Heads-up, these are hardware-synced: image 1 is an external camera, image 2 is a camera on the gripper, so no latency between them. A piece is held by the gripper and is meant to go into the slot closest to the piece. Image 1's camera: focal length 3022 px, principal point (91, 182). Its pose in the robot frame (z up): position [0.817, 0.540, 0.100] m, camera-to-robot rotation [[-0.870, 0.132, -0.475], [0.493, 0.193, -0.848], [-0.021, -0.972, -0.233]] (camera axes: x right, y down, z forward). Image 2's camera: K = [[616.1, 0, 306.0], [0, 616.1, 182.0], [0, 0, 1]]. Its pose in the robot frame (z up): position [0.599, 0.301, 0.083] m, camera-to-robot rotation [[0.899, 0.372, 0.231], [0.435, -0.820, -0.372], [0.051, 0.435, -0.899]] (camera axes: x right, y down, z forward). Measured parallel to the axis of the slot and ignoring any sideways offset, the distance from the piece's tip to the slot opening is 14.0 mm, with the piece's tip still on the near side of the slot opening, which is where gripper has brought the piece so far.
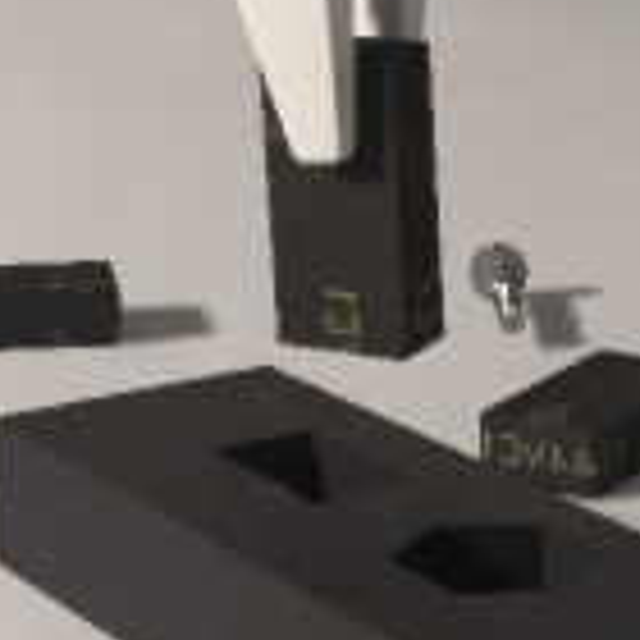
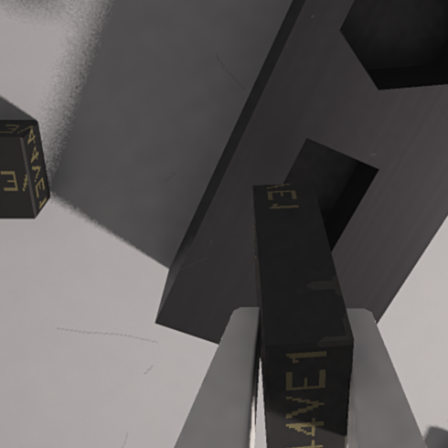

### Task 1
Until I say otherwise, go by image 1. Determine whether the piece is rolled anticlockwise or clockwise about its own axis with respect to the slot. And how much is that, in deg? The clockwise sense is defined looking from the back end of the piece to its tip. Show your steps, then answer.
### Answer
Across its tip, its midline runs from (298, 333) to (426, 350)
Matched to the slot, that would run from (320, 324) to (404, 359)
So it's rolled about 25° anticlockwise
=> 25 degrees anticlockwise

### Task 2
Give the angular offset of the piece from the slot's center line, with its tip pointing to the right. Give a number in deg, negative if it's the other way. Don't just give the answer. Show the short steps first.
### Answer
Tip at (361, 341)
20 mm back along its center line: (351, 179)
If it were straight, that would be at (361, 177)
The difference has a component of 10.0 px to the left
At about 8.6 px/mm, that's 10.0 / 8.6 = 1.2 mm
Its back end leans asin(1.2 / 20) = 3° that way, so its tip points to the right
=> 3

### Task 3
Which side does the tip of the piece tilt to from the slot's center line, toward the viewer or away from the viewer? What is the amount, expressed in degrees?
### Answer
2 degrees away

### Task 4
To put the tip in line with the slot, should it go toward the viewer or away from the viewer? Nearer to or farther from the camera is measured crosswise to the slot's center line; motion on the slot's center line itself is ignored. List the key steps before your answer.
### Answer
Image 1: tip at (361, 341), slot at (313, 465)
Image 2: tip at (282, 231), slot at (315, 205)
Let g be the gap along the axis, d the offset away from image 1's camera, and s the offset to the right in image 1
s ≈ 5.7 mm
In image 1 it looks 14.5 mm out along the axis: 0.95 g + 0.32 d = 14.5
In image 2 it looks -5.8 mm across the axis (right is positive): -0.92 d - 0.39 s = -5.8
Solving: g = 14.0 mm, d = 3.9 mm
=> toward
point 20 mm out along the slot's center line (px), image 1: (312, 302)
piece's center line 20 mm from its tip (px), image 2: (294, 311)
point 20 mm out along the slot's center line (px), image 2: (323, 266)
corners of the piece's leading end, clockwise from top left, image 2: (252, 184), (312, 181), (310, 273), (255, 276)
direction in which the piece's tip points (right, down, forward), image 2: [-0.11, -0.46, 0.88]
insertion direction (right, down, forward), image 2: [-0.05, -0.44, 0.90]
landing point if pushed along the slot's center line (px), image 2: (281, 191)
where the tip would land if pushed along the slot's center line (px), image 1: (361, 454)
